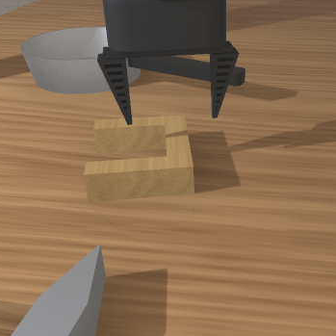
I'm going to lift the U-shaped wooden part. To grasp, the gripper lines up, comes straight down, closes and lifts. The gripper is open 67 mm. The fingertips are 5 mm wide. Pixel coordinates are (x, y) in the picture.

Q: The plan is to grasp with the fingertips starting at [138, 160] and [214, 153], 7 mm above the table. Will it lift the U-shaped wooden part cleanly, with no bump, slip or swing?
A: Yes.
